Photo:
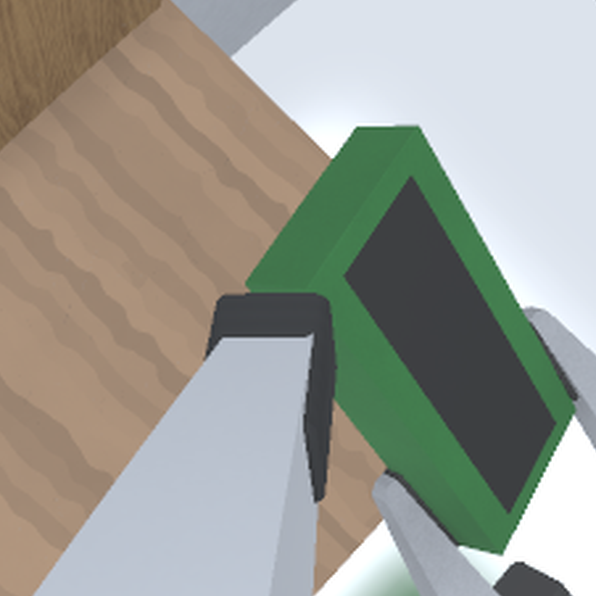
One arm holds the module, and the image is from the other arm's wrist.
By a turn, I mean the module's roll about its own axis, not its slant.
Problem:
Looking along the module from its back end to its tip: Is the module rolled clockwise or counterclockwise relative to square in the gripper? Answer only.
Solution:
Clockwise
